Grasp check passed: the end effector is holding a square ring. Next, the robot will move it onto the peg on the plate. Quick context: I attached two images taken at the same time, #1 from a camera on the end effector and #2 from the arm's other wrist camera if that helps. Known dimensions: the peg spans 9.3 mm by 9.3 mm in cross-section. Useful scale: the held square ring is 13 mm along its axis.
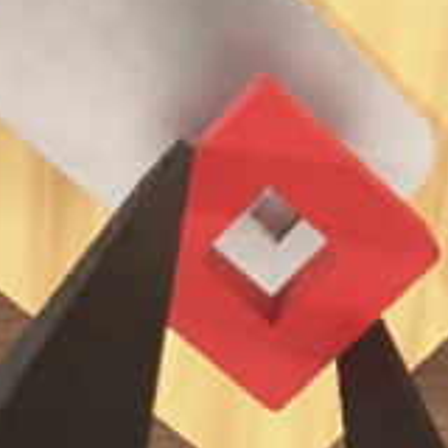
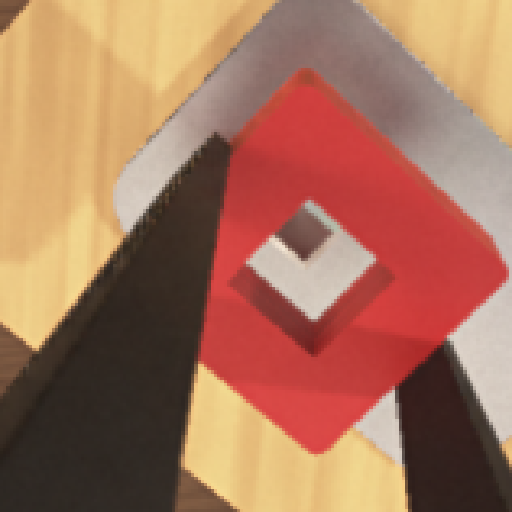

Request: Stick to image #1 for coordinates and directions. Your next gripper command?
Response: It's lined up and straight, so guide it straight on.
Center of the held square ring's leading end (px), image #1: (269, 232)
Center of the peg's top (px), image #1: (275, 212)
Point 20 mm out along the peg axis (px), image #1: (278, 250)
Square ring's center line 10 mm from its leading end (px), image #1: (270, 252)
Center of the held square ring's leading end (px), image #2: (311, 248)
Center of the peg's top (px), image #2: (303, 233)
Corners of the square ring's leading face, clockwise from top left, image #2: (305, 61), (498, 242), (316, 416), (122, 253)
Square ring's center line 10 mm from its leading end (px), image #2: (311, 272)
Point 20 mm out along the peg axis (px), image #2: (302, 279)
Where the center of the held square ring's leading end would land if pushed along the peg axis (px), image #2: (311, 229)
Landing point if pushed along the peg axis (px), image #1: (268, 216)
